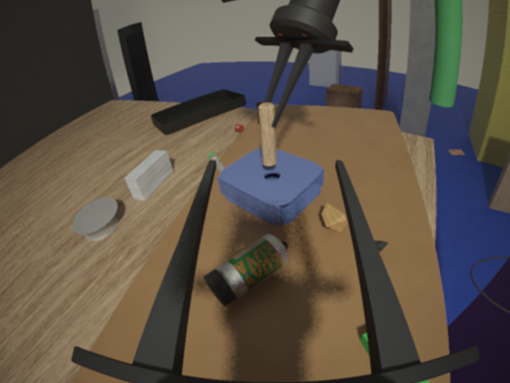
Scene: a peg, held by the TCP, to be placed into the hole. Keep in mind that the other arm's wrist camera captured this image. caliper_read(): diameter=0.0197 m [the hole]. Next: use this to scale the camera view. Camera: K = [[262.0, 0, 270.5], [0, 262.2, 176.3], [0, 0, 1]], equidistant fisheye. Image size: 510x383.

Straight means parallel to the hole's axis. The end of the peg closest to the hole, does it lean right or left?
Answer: It leans left.
